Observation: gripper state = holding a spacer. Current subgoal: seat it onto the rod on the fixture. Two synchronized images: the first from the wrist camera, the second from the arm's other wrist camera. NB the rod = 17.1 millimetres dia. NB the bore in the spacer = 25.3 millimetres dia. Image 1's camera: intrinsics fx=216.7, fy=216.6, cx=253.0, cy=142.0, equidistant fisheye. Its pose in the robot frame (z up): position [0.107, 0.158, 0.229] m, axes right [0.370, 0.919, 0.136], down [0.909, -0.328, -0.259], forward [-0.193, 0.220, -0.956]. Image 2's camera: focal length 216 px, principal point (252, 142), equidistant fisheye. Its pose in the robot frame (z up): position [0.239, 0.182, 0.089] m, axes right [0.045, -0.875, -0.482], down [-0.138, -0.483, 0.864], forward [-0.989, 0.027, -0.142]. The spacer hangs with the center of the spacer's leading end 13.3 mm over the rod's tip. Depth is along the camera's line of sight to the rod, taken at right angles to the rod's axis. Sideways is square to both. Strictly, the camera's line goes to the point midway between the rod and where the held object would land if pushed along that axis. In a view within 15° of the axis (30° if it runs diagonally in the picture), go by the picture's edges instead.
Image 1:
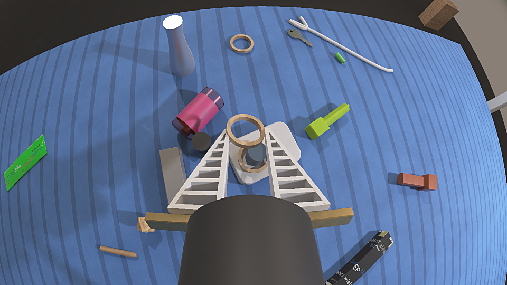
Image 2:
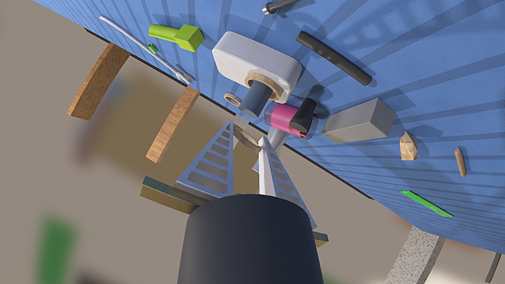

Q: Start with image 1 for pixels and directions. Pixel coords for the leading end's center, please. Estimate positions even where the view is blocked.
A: (245, 132)

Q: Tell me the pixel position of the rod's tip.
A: (258, 151)

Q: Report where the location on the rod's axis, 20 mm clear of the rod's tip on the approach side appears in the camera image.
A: (262, 145)

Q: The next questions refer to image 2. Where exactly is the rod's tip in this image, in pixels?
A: (247, 112)

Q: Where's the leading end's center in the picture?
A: (247, 135)

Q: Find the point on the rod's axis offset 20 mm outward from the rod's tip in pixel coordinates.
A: (235, 135)

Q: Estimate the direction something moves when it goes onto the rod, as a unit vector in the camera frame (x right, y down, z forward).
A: [0.48, -0.86, 0.14]

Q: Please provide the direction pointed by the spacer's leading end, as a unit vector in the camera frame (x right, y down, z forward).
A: [0.66, -0.74, -0.13]

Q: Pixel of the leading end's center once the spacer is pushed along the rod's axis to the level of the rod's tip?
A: (254, 122)

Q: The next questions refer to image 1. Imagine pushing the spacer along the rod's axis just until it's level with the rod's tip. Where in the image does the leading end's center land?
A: (243, 137)

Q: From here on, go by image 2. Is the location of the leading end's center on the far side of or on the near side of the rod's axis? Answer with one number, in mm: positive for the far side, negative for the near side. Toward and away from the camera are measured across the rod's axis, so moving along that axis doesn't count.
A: 15.5

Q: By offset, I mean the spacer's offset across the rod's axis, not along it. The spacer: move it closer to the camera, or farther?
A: Closer

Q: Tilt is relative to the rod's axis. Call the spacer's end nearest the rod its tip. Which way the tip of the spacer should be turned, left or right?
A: It should be turned to the left.

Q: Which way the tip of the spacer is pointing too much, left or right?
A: It points too much to the right.

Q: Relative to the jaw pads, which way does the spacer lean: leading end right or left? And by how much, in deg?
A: Hard to tell from this view: somewhere between 1 deg right and 43 deg right. I'd look again from closer, or from another side.

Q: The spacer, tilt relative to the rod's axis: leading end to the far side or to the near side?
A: near side

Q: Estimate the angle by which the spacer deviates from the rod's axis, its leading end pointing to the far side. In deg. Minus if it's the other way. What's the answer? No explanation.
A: -17
